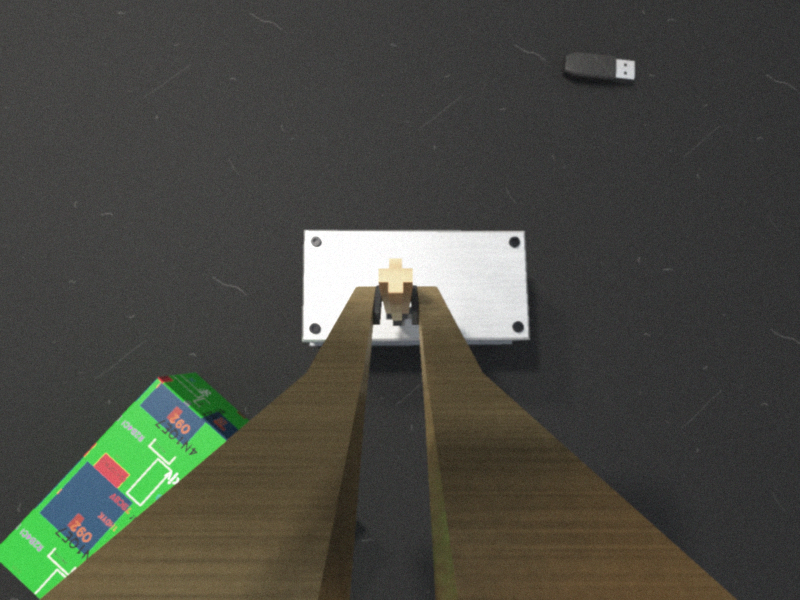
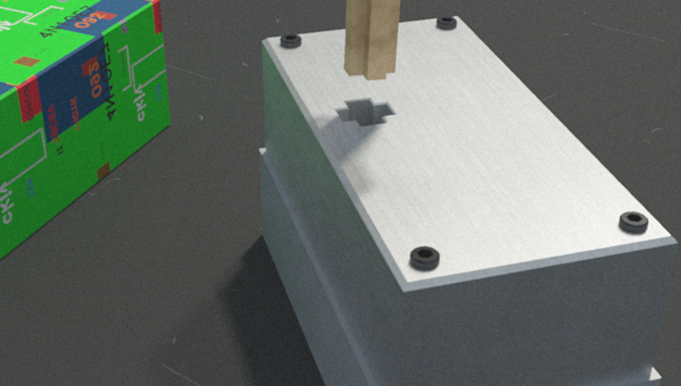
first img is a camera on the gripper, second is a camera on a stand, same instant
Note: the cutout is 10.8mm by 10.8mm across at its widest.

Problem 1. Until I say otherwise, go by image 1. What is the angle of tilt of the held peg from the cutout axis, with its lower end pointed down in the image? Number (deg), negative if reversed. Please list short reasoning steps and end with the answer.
Lower end at (397, 308)
50 mm back along its center line: (395, 283)
If it were straight, that would be at (404, 292)
The difference has a component of 8.7 px up in the image
At about 3.36 px/mm, that's 8.7 / 3.36 = 2.6 mm
Its tail end leans asin(2.6 / 50) = 3° that way, so its lower end points down in the image
Answer: 3

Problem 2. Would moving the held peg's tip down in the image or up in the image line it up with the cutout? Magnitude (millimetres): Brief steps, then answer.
Lower end at (397, 308), cutout at (399, 313)
Gap along the axis ≈ 8.3 mm
Pushed straight in, it lands at (396, 310)
Its miss has a component of 2.5 px up in the image
Scale that way ≈ 2.32 px/mm
Offset = 2.5 / 2.32 = 1.1 mm
Answer: 1.1 mm down

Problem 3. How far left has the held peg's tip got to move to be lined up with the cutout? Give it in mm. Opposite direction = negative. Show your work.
Lower end at (397, 308), cutout at (399, 313)
Gap along the axis ≈ 8.3 mm
Pushed straight in, it lands at (396, 310)
Its miss has a component of 2.8 px left
Scale that way ≈ 2.33 px/mm
Offset = 2.8 / 2.33 = 1.2 mm
Answer: -1.2

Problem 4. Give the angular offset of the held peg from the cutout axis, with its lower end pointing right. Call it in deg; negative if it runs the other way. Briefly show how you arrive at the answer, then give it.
Lower end at (397, 308)
50 mm back along its center line: (395, 283)
If it were straight, that would be at (404, 292)
The difference has a component of 8.7 px left
At about 3.39 px/mm, that's 8.7 / 3.39 = 2.6 mm
Its tail end leans asin(2.6 / 50) = 3° that way, so its lower end points right
Answer: 3
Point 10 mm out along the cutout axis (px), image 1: (400, 311)
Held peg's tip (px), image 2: (369, 70)
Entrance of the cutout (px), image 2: (365, 111)
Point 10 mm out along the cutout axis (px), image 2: (366, 66)
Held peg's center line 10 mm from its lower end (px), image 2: (372, 22)
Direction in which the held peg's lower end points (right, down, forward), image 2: [-0.04, 0.88, 0.48]
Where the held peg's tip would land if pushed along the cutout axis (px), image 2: (368, 108)

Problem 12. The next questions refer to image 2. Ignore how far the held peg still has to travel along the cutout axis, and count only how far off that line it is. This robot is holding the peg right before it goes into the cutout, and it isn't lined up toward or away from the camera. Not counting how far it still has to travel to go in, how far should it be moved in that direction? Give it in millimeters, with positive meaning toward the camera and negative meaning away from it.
+1.5 mm

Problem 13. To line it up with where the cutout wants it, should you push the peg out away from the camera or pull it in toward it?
Pull in
